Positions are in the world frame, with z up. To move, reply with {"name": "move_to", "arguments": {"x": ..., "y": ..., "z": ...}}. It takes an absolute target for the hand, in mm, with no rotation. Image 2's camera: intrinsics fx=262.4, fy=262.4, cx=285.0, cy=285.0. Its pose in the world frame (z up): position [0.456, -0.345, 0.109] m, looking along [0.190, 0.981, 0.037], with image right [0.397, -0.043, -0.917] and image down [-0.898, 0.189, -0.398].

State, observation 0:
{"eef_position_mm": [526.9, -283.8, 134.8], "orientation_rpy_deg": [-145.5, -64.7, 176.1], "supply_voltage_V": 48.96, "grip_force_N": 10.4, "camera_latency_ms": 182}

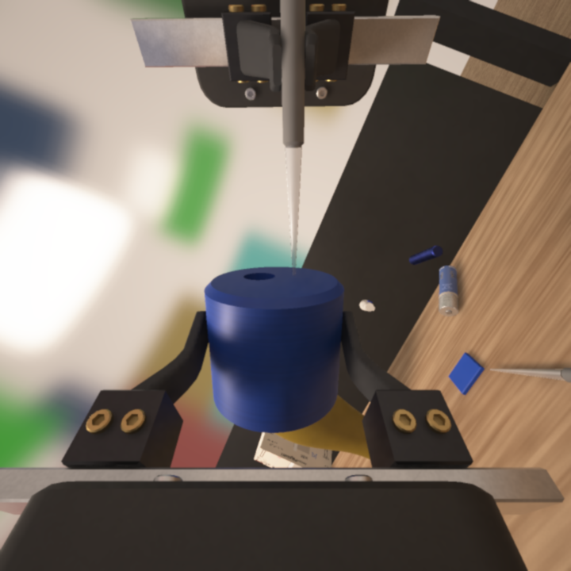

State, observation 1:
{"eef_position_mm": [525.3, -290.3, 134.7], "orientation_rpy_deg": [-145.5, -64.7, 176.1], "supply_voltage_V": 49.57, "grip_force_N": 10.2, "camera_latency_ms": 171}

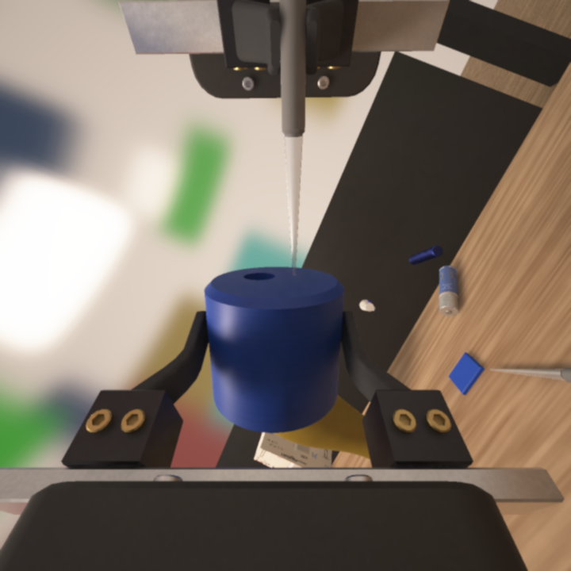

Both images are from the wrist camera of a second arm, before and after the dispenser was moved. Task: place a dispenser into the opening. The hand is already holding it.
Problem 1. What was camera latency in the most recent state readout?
171 ms
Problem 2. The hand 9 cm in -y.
{"name": "move_to", "arguments": {"x": 525.3, "y": -380.3, "z": 134.7}}
